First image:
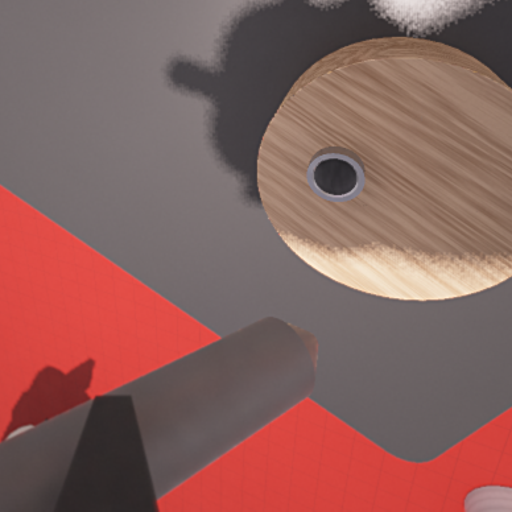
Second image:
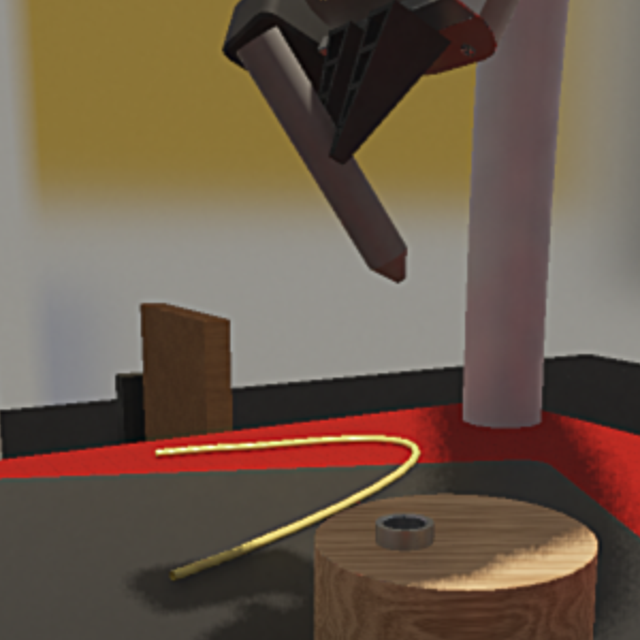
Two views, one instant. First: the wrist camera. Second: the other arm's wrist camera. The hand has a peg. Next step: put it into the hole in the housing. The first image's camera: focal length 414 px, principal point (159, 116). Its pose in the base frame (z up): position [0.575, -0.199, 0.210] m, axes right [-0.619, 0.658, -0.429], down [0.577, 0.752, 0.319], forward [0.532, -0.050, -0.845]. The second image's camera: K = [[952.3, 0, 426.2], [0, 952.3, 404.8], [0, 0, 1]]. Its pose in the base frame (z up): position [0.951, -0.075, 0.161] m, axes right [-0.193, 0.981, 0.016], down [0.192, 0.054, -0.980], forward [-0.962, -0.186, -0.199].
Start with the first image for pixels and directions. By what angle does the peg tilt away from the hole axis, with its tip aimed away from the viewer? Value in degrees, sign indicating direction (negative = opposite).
10
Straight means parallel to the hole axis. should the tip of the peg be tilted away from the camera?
no
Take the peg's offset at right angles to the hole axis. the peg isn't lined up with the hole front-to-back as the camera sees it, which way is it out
forward, toward the camera
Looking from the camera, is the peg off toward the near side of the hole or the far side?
Near side
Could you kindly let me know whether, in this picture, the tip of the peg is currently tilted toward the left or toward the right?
The tip is tilted toward the right.
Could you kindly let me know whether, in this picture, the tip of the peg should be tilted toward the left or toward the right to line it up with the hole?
The tip should be tilted toward the left.
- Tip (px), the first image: (310, 340)
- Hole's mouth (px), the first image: (334, 178)
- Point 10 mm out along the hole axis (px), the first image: (333, 190)
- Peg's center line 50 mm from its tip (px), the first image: (93, 464)
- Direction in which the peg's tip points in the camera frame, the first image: [0.83, -0.05, 0.56]
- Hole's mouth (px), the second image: (404, 521)
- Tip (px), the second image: (401, 280)
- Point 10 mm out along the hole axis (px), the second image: (405, 495)
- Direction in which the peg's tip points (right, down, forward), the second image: [0.50, 0.80, 0.32]
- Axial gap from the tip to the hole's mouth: 85.7 mm
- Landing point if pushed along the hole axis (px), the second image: (399, 518)
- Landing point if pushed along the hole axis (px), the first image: (337, 168)
